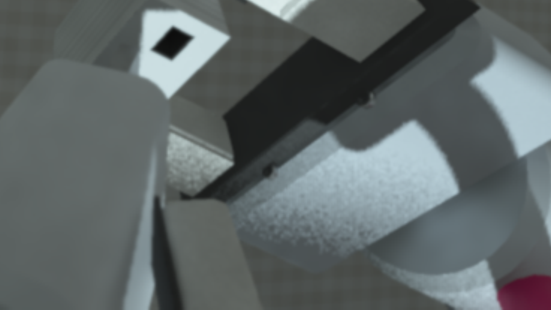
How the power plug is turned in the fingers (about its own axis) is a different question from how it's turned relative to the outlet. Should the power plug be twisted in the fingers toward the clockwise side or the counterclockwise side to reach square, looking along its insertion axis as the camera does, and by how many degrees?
the counterclockwise side, 4 degrees

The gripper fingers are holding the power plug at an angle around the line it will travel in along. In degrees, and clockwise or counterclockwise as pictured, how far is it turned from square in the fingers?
4 degrees, clockwise

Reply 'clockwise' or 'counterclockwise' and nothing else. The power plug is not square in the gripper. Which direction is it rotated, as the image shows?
clockwise

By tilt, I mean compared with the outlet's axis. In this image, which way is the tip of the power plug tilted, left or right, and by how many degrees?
Right, 17 degrees

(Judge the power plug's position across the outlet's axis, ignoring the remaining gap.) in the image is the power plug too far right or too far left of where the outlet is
too far left

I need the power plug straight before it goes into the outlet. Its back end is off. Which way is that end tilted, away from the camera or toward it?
Toward the camera.

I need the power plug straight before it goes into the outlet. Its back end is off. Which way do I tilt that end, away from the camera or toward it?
Away from the camera.

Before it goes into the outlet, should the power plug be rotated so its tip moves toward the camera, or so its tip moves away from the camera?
It should be rotated so its tip moves toward the camera.

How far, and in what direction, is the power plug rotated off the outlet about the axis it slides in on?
33 degrees counterclockwise

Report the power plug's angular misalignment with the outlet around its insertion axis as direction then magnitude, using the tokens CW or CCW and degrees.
CCW 33

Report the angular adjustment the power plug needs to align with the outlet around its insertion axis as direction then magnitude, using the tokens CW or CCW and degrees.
CW 33
